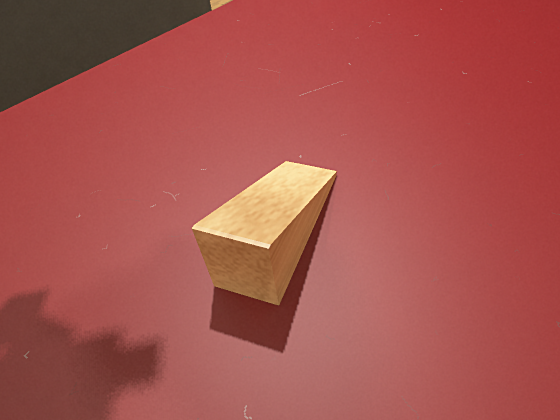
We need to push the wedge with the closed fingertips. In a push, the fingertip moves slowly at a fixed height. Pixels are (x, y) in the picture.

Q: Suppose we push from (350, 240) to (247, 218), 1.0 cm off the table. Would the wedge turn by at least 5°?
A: Yes.
